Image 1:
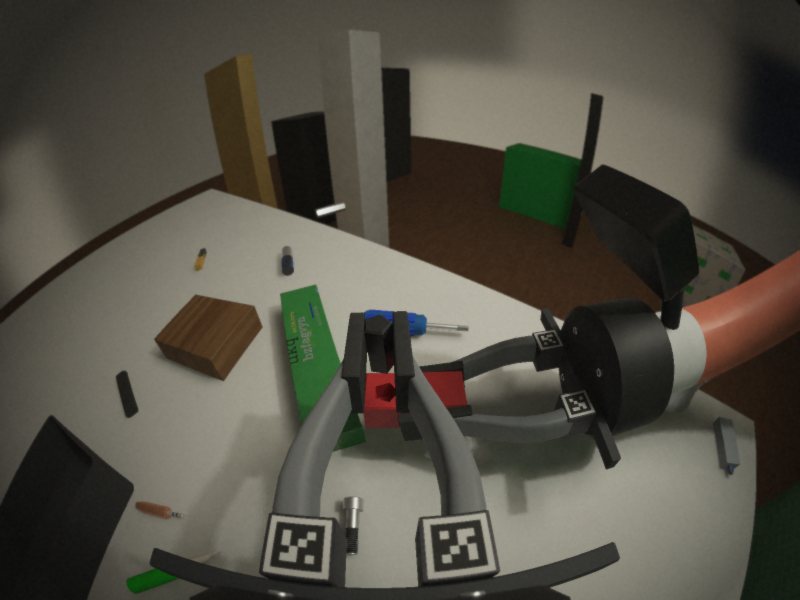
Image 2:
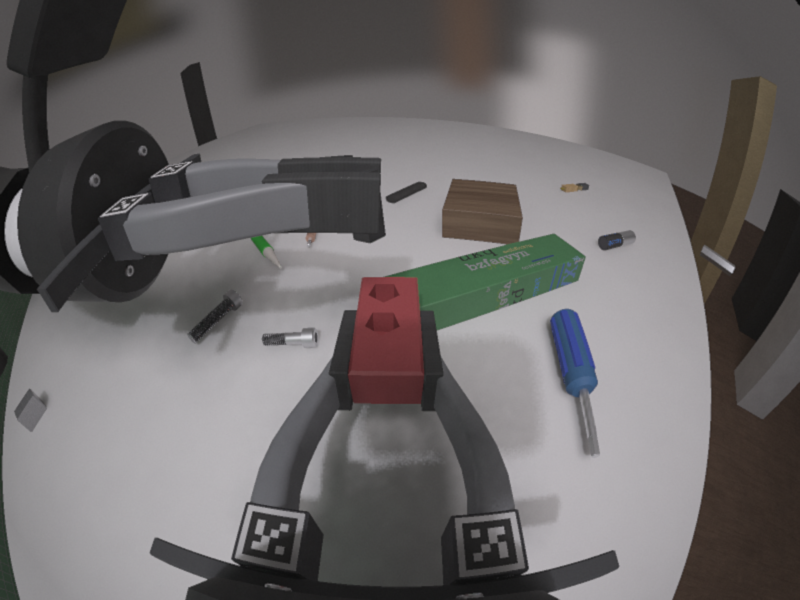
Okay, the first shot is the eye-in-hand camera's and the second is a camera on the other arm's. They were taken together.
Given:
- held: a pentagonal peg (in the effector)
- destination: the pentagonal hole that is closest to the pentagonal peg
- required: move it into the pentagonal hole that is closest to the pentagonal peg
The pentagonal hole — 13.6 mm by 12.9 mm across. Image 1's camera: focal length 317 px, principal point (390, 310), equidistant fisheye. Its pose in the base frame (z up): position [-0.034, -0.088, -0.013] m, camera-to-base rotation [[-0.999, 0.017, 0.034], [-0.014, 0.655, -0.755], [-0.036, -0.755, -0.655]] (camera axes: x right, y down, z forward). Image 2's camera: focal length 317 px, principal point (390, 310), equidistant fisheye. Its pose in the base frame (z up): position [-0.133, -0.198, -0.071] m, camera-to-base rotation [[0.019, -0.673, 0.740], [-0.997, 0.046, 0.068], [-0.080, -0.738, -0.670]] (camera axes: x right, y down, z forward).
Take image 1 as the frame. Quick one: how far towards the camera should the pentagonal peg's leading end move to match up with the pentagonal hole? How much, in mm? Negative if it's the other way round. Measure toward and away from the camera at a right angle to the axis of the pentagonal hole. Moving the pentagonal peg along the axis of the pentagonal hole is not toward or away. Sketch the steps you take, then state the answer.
Image 1: tip at (382, 365), pentagonal hole at (385, 392)
Image 2: tip at (369, 237), pentagonal hole at (384, 292)
Let g be the gap along the axis, d the offset away from image 1's camera, and s the offset to the right in image 1
s ≈ -0.6 mm
In image 1 it looks 13.0 mm out along the axis: 0.62 g + 0.79 d = 13.0
In image 2 it looks -4.8 mm across the axis (right is positive): 1.0 d + 0.04 s = -4.8
Solving: g = 27.1 mm, d = -4.8 mm
Final answer: -4.8
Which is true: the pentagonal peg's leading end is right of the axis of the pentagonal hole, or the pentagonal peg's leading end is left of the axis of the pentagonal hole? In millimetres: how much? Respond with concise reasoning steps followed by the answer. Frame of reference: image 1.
Tip at (382, 365), pentagonal hole at (385, 392)
Gap along the axis ≈ 27.1 mm
Pushed straight in, it lands at (385, 399)
Its miss has a component of 1.1 px left
Scale that way ≈ 1.85 px/mm
Offset = 1.1 / 1.85 = 0.6 mm
Final answer: 0.6 mm left
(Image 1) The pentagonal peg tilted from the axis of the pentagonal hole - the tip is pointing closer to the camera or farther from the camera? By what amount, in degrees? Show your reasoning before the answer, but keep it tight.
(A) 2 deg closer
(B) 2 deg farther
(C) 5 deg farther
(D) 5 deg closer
If it were straight, the pentagonal peg would be seen about 43° from end-on
It's seen about 38° from end-on
Its rear end leans 43 - 38 = 5° closer to the camera, so its tip points farther from the camera
Final answer: C
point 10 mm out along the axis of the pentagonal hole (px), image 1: (384, 380)
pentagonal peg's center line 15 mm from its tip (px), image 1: (379, 344)
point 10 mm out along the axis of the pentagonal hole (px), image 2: (383, 273)
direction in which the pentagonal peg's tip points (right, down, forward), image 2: [0.10, 0.76, 0.65]
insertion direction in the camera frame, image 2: [0.01, 0.74, 0.67]
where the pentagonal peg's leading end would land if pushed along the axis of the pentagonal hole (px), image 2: (373, 291)
